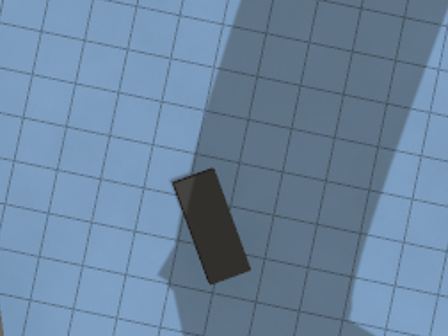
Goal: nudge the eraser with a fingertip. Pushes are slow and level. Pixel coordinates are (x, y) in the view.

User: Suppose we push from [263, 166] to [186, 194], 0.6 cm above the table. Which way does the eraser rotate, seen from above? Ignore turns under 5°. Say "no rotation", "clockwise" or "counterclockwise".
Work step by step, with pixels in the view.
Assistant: In the view, it goes mostly left.
The center of mass is at [211, 225].
The push's line passes above the center of mass.
Pushing left, above the center of mass, turns it counterclockwise.
Answer: counterclockwise
